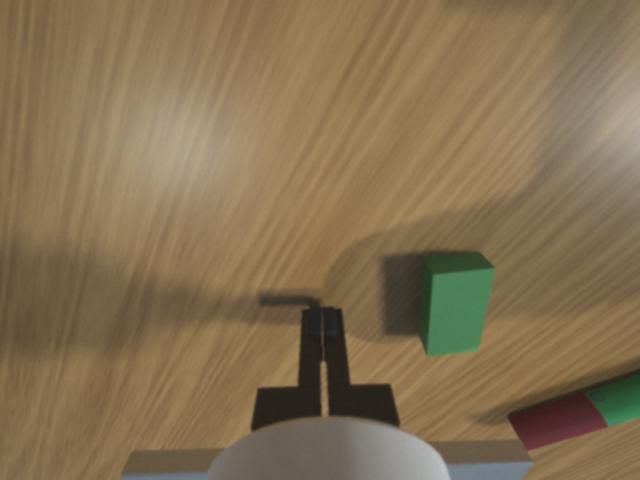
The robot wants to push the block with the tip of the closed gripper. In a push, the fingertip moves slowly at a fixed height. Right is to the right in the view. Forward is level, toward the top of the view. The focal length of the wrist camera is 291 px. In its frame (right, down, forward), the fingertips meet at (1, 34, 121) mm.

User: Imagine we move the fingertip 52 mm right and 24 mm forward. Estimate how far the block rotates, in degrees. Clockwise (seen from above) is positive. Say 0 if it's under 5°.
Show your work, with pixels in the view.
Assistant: The push goes from (322, 320) to (459, 271).
In the view, it goes mostly right.
The center of mass is at (451, 306).
The push's line passes above the center of mass.
Pushing right, above the center of mass, turns it clockwise.
Answer: 42
